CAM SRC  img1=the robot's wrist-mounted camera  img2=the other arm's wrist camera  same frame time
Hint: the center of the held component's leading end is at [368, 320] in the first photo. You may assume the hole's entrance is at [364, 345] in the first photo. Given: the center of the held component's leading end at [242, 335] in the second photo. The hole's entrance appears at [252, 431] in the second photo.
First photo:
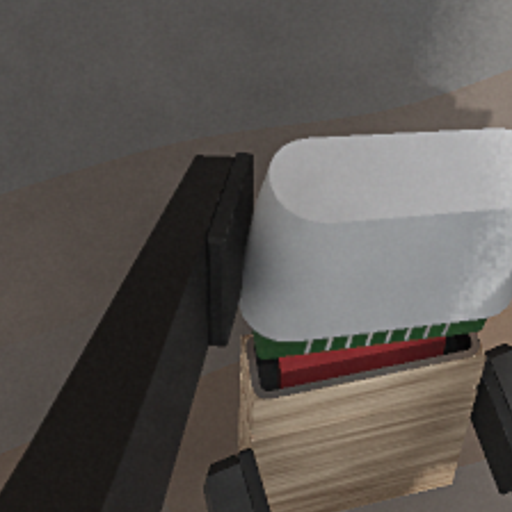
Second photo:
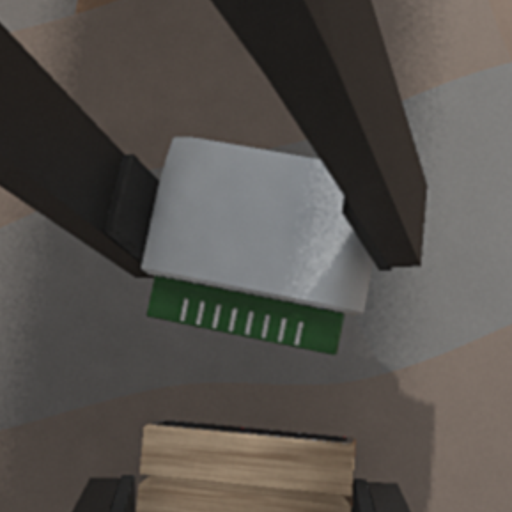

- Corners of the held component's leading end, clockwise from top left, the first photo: [248, 307], [466, 283], [484, 332], [257, 361]
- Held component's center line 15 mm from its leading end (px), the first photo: [393, 248]
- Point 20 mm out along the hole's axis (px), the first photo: [376, 260]
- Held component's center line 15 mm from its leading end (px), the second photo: [260, 244]
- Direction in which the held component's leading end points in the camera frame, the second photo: [-0.20, 0.98, -0.04]
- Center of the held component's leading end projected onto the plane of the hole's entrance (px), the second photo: [234, 433]
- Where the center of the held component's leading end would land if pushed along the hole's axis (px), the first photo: [359, 384]

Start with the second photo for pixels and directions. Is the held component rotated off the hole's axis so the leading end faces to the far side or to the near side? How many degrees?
Far side, 1°

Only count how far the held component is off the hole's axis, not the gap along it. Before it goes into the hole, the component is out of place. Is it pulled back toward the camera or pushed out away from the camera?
Pulled back

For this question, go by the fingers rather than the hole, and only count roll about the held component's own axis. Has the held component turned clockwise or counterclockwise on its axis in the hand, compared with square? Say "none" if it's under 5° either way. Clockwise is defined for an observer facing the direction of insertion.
Counterclockwise

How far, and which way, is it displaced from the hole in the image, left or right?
3.0 mm left

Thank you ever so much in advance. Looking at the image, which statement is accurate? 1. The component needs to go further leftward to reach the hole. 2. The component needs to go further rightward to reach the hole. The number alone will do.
2

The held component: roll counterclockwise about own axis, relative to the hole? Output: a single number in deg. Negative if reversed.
0

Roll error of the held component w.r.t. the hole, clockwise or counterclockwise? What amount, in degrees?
0°

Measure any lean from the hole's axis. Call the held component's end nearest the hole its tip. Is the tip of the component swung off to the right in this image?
No.

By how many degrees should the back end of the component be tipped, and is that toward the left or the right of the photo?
7°, toward the left.

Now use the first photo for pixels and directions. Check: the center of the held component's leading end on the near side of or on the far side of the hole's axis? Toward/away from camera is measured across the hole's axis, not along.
Near side

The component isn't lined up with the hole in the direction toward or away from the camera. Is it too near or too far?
Too near
